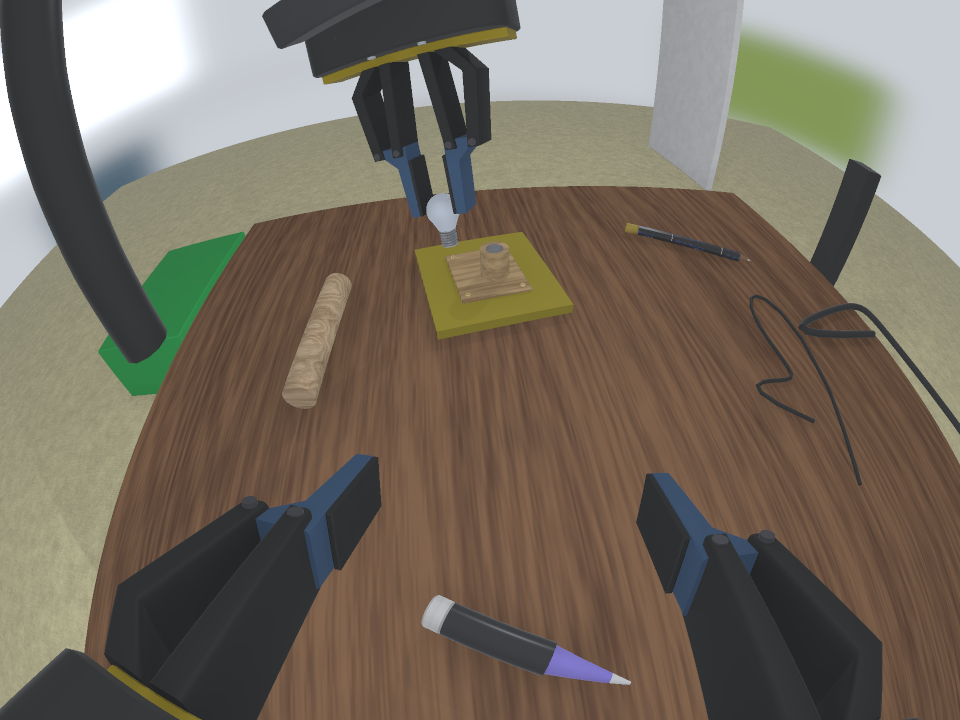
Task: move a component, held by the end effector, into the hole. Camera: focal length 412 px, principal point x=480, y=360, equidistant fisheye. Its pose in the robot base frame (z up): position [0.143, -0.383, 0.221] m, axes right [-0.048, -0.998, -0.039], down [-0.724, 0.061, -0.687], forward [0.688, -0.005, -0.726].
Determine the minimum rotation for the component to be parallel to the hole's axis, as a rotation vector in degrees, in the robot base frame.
[7, -10, 0]
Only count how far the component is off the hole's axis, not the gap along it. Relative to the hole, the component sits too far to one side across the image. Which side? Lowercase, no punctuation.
left
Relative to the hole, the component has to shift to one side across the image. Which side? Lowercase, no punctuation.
right
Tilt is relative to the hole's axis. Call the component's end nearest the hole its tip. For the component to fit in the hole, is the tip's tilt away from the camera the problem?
No
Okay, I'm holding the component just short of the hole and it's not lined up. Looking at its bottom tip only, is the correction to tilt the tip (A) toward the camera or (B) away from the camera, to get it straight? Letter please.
B
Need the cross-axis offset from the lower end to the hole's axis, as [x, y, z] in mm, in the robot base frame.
[5.7, -31.0, 0.0]
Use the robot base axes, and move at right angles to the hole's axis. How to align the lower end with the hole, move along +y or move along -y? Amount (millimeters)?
31.0 mm -y
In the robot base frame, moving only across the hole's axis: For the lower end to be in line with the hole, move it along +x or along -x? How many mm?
5.7 mm +x
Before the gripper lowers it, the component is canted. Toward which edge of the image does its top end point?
Left
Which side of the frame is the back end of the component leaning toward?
Left
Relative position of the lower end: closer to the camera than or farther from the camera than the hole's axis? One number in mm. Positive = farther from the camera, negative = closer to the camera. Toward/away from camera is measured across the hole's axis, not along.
-5.8
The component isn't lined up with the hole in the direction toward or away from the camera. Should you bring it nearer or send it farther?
Farther
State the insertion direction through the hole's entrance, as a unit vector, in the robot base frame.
[0.00, 0.00, -1.00]
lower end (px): x=450, y=244
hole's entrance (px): x=494, y=248
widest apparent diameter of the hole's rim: 18 px
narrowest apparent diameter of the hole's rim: 9 px
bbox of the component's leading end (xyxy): [442, 241, 458, 247]
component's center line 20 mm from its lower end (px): x=444, y=217
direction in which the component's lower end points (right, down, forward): [0.16, 0.79, 0.59]
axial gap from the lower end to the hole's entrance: 8.9 mm
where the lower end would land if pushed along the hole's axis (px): x=451, y=255
